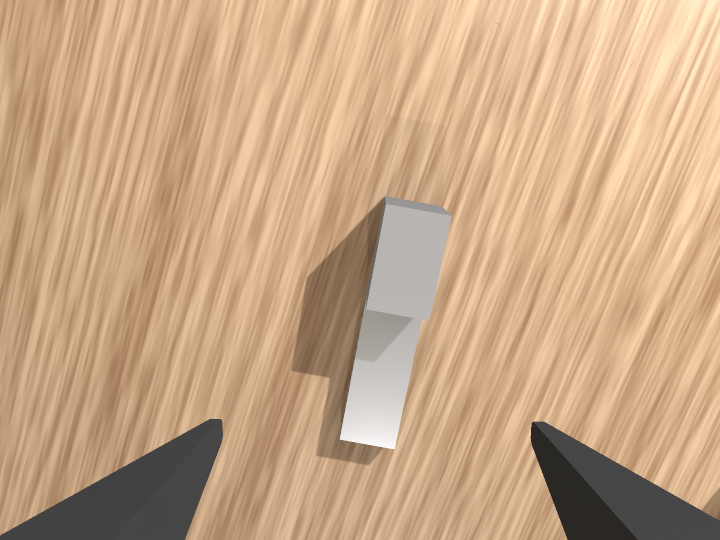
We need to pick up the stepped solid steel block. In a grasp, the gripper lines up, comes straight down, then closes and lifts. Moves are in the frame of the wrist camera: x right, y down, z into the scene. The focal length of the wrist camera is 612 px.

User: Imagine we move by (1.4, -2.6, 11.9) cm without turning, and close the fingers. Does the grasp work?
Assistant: Yes
